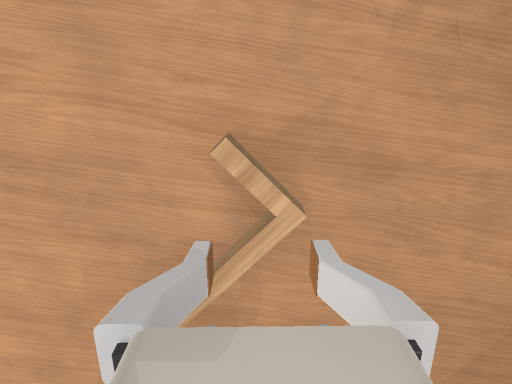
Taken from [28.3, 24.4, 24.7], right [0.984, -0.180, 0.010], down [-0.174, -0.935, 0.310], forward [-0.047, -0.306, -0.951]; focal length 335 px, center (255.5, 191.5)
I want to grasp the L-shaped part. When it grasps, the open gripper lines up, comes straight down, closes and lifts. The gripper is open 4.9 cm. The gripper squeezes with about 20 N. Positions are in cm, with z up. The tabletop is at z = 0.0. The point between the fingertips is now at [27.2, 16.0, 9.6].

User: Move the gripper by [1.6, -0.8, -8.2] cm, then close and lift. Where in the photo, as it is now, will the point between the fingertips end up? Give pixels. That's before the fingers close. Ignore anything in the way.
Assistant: [282, 209]

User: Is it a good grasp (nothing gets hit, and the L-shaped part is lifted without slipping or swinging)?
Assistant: Yes.
